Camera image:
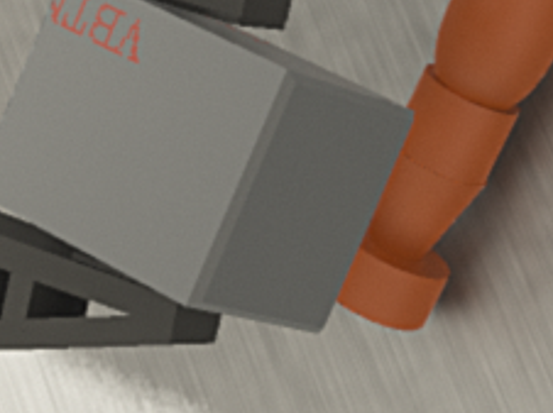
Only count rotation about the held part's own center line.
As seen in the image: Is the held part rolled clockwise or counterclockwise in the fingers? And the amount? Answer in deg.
8 deg clockwise
